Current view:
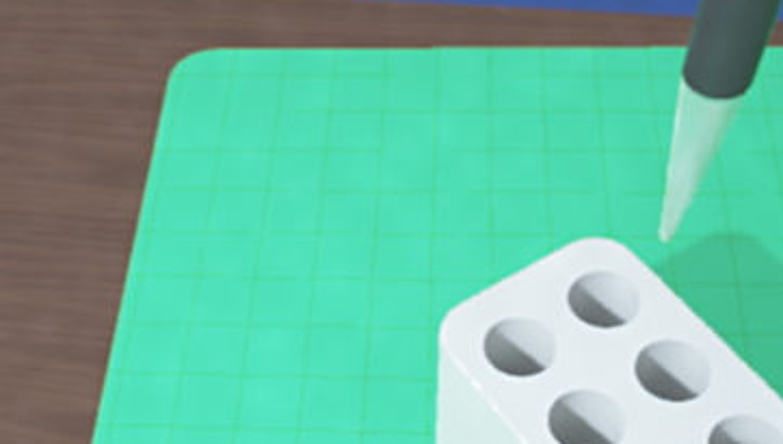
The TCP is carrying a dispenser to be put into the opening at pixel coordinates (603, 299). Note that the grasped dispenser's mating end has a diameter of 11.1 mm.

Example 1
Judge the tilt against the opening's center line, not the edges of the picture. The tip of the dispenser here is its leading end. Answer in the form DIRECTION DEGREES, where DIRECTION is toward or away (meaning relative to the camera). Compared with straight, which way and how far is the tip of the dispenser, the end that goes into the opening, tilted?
away 3.0
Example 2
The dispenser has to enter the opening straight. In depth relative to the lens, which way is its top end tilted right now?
Toward the lens
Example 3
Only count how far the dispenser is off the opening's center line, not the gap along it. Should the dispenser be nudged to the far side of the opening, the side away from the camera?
Yes
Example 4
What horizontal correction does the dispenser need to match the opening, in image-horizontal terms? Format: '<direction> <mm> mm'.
left 9.2 mm
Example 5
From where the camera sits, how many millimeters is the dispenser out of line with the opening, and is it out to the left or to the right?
9.2 mm, to the right
